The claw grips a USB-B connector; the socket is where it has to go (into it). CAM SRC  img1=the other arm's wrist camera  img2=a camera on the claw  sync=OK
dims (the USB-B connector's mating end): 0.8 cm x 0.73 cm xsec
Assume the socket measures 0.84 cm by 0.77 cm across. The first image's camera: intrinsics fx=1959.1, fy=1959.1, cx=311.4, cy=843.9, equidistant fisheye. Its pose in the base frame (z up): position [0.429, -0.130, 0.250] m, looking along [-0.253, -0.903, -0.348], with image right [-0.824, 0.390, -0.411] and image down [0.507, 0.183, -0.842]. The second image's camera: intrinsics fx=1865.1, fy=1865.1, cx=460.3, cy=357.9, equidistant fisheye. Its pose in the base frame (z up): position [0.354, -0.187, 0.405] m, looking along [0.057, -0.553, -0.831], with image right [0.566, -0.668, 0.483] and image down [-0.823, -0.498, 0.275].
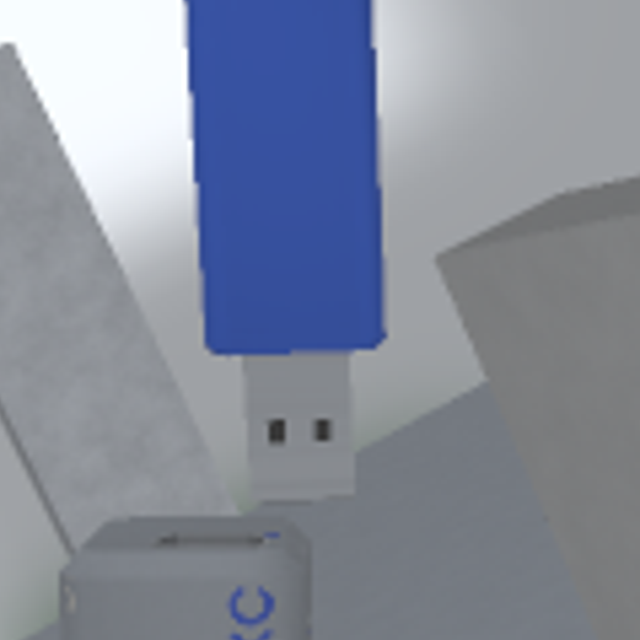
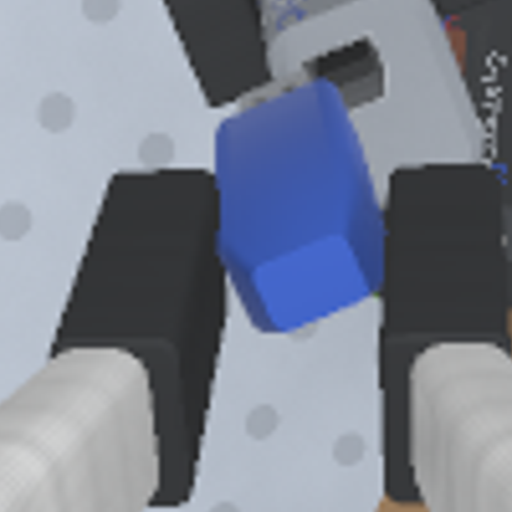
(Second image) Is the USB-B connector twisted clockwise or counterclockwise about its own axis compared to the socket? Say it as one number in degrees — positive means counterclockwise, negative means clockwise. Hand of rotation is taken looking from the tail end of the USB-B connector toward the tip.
0

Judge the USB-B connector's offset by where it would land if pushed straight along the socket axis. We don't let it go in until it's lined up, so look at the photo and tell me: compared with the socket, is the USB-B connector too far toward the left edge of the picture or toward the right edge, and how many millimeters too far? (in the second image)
Toward the left edge, 7.5 mm

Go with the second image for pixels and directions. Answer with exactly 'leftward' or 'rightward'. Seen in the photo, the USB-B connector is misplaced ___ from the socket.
leftward

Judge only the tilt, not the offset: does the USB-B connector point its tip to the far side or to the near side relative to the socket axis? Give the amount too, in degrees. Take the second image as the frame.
far side, 11 deg

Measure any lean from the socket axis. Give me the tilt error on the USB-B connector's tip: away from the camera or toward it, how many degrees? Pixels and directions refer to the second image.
Away from the camera, 11°
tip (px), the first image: (303, 489)
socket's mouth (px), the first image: (210, 540)
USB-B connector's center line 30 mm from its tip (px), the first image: (284, 107)
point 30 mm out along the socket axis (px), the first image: (206, 161)
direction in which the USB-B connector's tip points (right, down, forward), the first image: [0.05, 0.89, 0.45]
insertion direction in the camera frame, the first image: [0.00, 0.96, 0.28]
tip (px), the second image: (284, 111)
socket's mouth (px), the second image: (347, 77)
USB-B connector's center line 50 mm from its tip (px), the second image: (308, 270)
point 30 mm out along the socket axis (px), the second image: (378, 207)
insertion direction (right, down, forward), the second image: [-0.15, -0.55, 0.82]
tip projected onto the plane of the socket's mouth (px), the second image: (282, 94)
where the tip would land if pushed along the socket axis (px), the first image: (303, 542)

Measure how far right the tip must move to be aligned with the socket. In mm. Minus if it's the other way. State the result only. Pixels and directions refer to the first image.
-7.4

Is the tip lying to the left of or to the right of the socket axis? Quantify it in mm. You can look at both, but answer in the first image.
right, 7.4 mm
